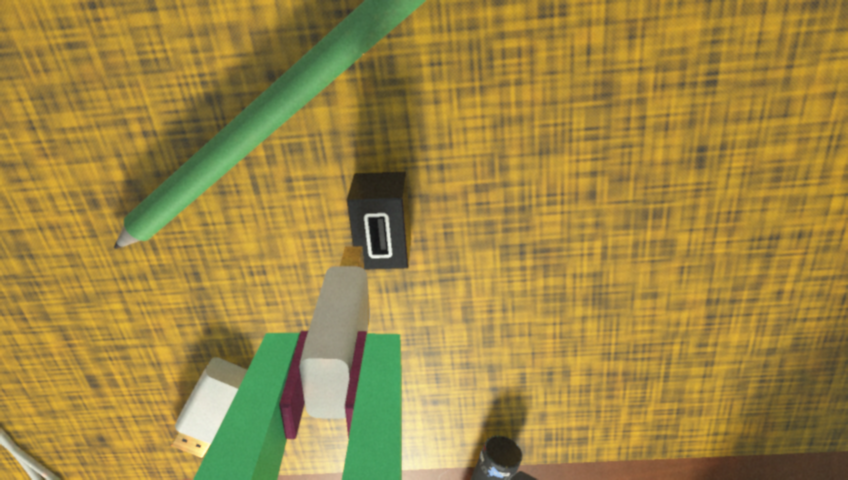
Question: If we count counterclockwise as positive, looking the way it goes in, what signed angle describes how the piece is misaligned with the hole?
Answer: -3°
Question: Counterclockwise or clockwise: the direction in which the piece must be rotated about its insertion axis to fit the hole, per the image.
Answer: counterclockwise
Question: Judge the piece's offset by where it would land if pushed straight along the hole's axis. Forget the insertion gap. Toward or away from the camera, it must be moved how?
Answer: Toward the camera
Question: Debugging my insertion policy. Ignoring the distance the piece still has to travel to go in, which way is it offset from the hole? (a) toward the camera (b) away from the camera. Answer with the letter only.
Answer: b
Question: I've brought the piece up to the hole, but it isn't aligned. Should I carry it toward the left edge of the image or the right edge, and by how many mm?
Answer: The right edge, 4.4 mm
